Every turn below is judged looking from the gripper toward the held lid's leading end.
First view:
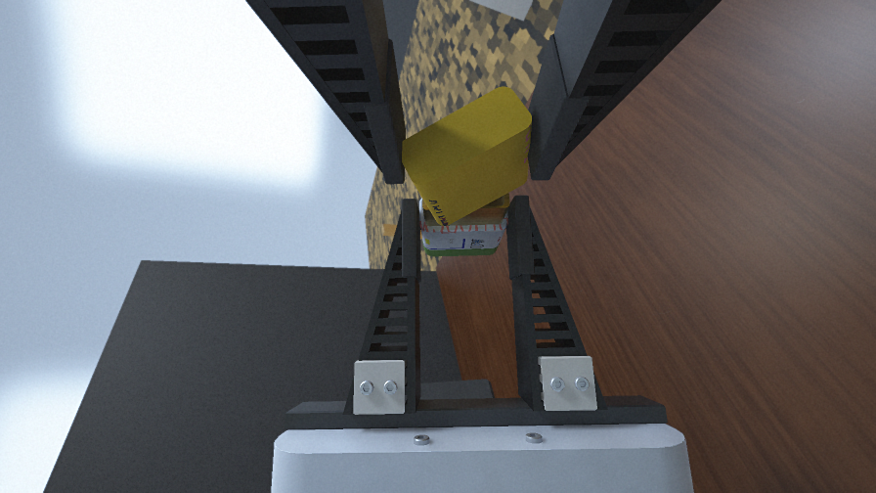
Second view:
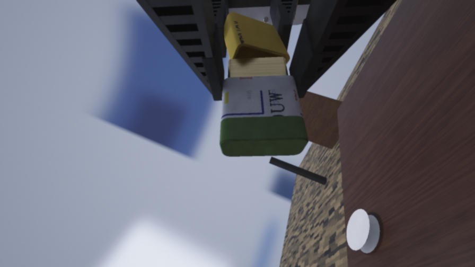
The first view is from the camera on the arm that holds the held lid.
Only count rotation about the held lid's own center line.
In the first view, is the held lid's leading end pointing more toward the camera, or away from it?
away

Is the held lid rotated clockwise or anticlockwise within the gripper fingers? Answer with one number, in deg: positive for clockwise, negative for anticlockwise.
-25

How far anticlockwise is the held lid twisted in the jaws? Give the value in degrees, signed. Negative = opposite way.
25
